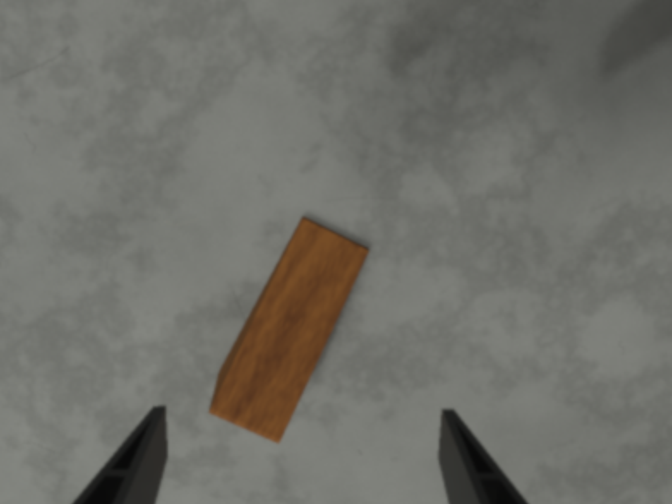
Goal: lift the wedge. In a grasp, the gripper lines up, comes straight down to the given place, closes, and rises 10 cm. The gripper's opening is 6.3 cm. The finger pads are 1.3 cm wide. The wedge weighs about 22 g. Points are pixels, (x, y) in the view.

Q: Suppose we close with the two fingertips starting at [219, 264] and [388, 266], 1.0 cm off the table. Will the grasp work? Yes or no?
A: No
